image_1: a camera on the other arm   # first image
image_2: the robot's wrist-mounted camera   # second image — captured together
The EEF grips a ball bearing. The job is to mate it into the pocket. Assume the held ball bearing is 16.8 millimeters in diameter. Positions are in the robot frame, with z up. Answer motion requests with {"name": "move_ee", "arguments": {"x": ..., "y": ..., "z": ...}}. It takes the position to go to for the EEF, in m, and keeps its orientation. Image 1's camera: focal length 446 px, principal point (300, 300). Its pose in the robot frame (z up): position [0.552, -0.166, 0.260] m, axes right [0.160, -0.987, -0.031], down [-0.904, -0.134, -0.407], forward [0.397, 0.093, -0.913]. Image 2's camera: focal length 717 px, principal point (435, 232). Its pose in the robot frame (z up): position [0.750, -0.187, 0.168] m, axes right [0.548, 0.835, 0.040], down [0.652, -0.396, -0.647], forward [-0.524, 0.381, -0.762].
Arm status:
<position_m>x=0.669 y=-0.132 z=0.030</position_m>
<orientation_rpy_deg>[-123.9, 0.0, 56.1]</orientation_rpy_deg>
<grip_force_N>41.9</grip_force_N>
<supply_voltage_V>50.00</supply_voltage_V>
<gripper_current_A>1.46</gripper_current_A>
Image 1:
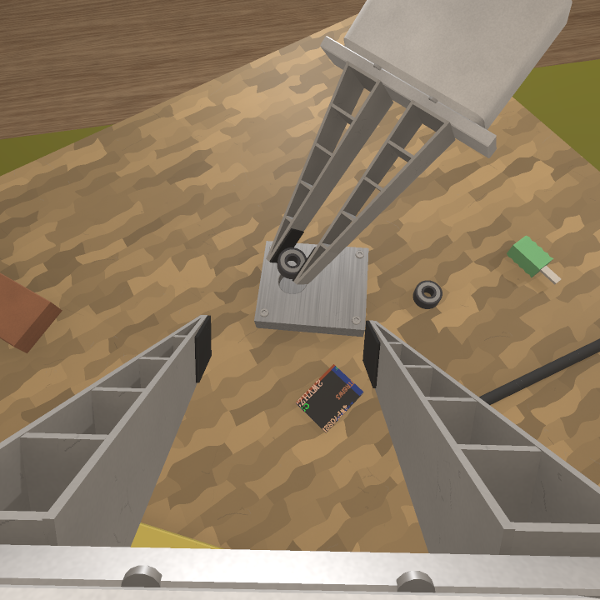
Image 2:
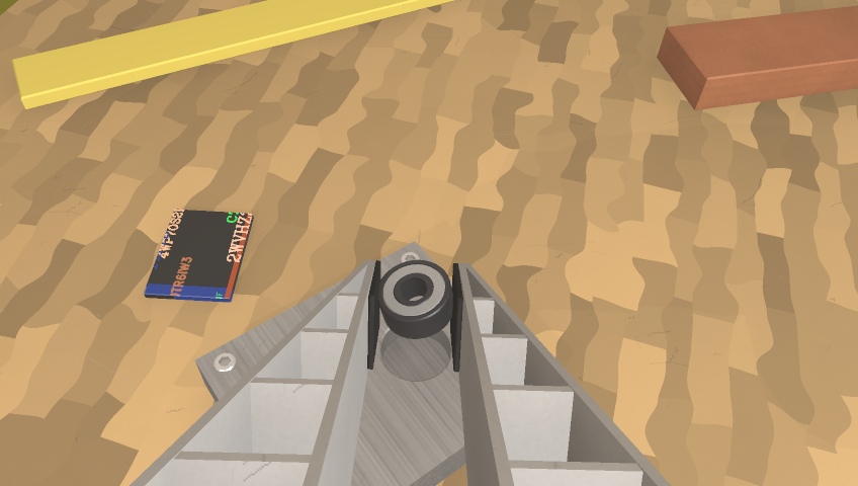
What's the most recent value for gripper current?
1.46 A

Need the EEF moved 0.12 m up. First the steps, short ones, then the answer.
Now at x=0.669 y=-0.132 z=0.030
Move by x=0.000 y=0.000 z=0.120
x: 0.669 + 0.000 = 0.669
y: -0.132 + 0.000 = -0.132
z: 0.030 + 0.120 = 0.150
Final answer: {"name": "move_ee", "arguments": {"x": 0.669, "y": -0.132, "z": 0.150}}
